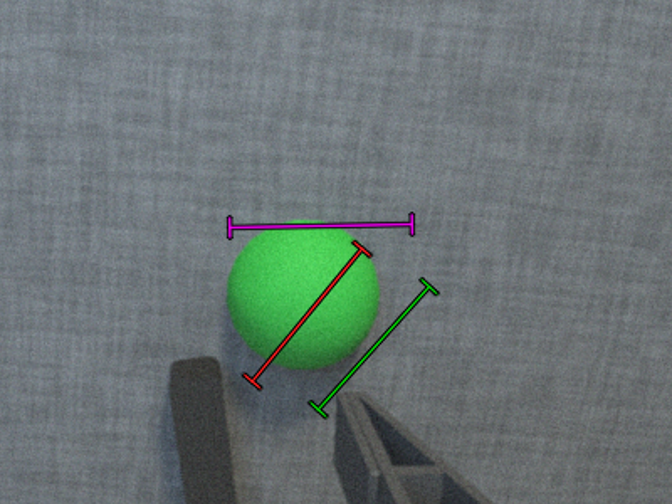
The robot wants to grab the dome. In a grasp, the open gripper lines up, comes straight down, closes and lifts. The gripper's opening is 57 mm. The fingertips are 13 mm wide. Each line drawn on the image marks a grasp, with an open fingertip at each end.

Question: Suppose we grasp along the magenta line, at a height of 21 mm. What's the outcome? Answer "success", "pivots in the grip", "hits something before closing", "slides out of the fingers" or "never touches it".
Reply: never touches it
